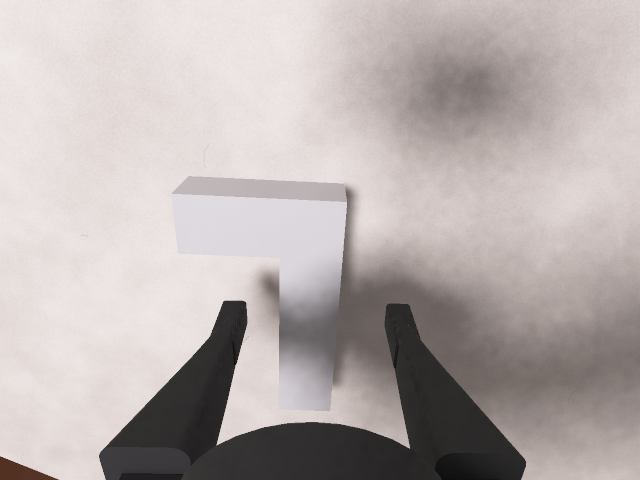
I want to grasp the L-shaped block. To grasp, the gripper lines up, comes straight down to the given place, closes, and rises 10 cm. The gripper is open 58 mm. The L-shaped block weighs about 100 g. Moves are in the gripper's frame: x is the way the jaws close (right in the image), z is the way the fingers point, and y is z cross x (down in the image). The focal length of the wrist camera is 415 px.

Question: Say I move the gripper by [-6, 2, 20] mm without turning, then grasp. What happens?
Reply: It's held firmly, and lifts cleanly.

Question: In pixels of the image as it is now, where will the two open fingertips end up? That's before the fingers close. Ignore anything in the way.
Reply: [241, 291] and [365, 293]

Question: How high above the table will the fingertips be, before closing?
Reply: 21 mm

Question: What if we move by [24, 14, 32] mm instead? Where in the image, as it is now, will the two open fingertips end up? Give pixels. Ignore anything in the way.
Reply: [306, 298] and [421, 301]

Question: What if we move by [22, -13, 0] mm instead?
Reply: [300, 287] and [442, 290]
